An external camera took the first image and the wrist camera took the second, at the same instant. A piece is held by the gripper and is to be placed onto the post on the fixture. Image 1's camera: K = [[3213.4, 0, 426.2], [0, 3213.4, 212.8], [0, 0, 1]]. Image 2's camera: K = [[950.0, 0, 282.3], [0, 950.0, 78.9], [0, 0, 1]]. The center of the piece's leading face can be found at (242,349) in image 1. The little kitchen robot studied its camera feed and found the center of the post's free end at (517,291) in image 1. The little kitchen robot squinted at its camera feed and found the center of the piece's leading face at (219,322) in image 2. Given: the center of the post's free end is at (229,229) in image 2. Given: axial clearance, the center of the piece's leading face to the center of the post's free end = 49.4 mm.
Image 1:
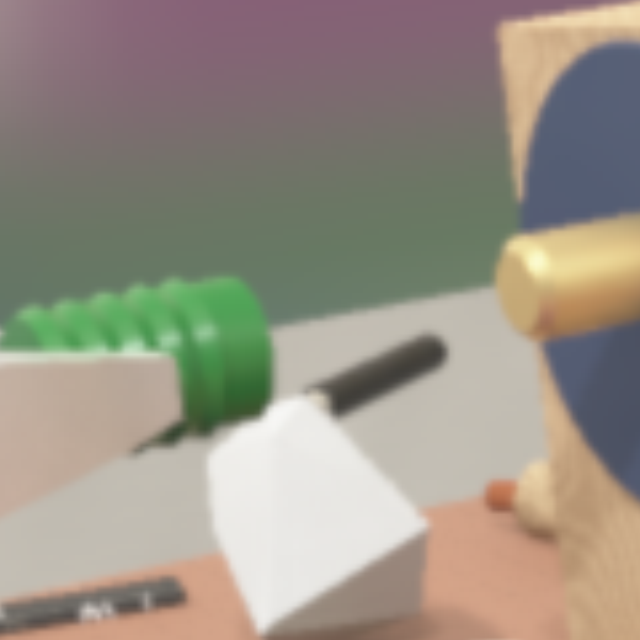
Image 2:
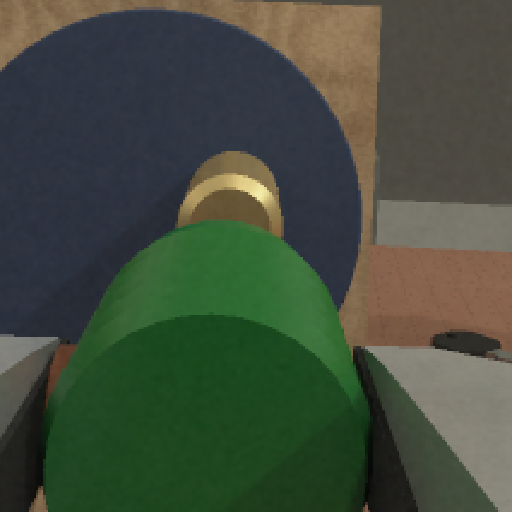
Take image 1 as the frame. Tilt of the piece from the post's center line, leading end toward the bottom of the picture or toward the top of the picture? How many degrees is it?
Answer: 0°
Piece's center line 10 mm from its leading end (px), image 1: (183,361)
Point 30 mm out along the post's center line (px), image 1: (353,325)
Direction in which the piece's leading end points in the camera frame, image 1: [0.86, -0.17, 0.48]
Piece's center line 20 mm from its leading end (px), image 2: (213,391)
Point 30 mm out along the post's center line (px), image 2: (224,277)
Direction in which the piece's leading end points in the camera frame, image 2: [-0.04, -0.05, 1.00]
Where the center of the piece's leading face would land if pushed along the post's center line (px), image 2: (229,229)
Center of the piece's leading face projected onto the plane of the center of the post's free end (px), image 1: (517,291)
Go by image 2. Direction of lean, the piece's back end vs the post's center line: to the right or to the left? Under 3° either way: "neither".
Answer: neither
